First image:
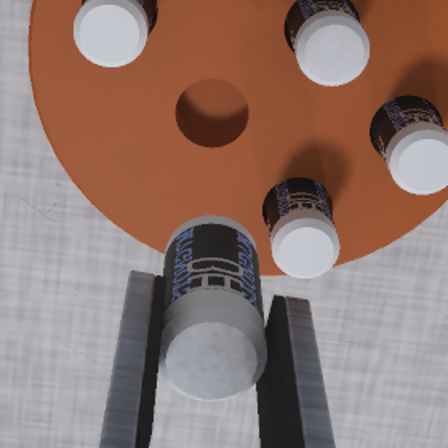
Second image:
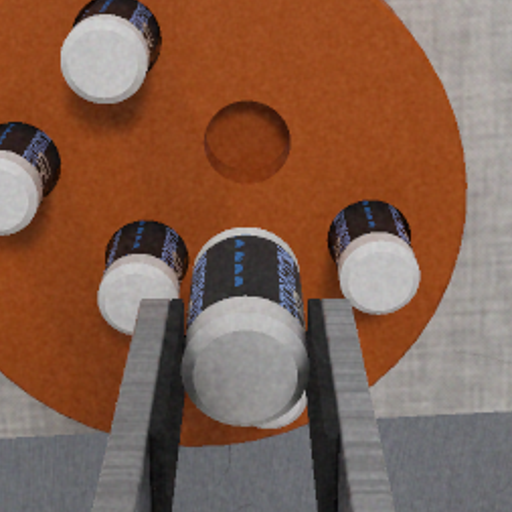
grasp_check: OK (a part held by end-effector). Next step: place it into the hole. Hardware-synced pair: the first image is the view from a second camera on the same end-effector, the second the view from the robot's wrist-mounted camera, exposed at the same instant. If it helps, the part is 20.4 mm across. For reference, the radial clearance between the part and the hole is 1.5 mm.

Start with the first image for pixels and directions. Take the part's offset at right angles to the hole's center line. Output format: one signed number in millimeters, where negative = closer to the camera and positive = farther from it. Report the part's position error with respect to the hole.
0.9
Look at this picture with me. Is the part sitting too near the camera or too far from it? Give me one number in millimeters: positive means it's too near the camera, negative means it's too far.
-0.9 mm
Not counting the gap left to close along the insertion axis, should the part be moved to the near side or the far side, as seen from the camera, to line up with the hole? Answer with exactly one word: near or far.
near
